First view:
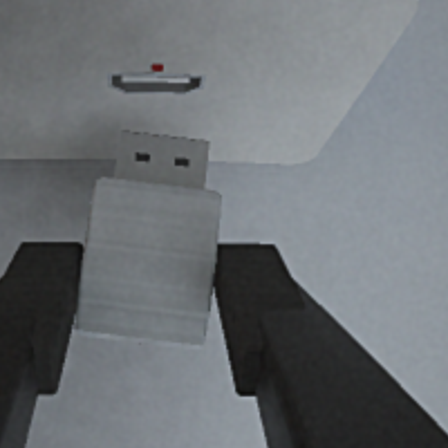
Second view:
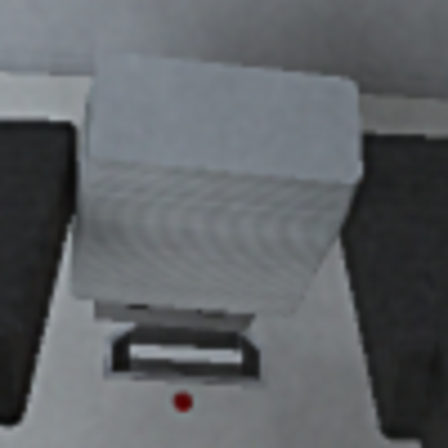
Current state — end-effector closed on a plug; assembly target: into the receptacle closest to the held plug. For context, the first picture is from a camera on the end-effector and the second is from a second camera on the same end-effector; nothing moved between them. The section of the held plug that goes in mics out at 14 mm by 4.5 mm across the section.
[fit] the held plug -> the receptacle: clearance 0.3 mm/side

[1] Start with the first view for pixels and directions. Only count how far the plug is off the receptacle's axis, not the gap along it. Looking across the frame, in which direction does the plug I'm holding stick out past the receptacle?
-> To the right.
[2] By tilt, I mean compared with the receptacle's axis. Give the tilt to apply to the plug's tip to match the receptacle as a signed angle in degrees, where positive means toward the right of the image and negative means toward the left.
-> -7°
